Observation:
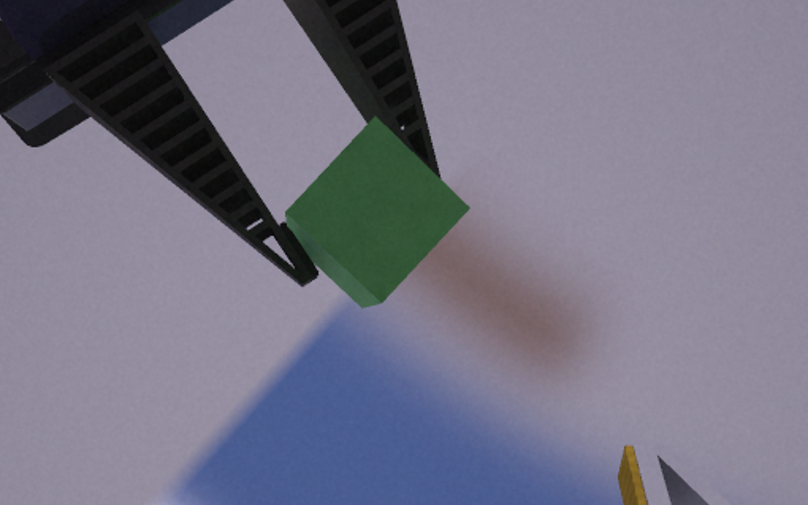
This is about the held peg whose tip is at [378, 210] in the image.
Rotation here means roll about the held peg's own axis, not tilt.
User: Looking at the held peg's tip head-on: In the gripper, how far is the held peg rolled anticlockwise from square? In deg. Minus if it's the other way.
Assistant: +14
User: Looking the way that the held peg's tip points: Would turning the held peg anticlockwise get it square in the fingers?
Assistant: Yes
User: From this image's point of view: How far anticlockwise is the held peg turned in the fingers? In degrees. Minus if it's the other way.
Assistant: +14
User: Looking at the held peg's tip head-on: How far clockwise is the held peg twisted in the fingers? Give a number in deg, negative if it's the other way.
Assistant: -14
